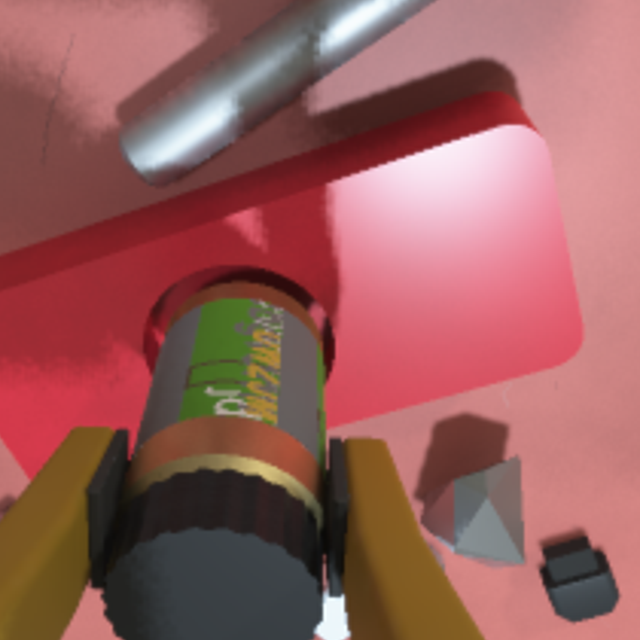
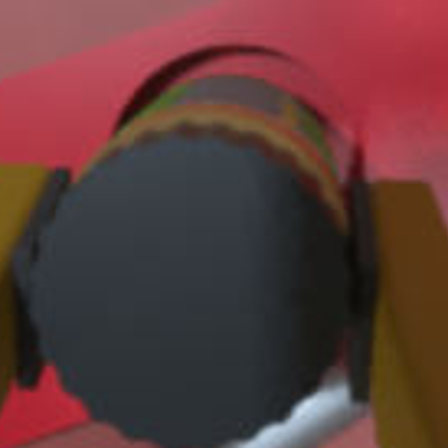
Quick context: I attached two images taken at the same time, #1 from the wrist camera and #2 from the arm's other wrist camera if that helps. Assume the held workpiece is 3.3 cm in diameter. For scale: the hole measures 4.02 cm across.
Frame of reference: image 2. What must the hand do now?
It's lined up and straight, so push it straight in.
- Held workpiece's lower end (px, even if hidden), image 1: [244, 347]
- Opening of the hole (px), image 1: [239, 350]
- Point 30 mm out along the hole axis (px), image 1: [227, 441]
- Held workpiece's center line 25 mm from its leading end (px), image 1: [235, 420]
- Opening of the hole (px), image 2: [235, 173]
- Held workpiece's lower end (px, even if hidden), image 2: [228, 179]
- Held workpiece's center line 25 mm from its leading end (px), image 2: [218, 210]
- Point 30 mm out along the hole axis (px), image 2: [224, 210]
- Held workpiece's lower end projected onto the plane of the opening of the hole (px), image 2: [228, 179]
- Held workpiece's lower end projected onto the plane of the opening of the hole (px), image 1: [244, 347]
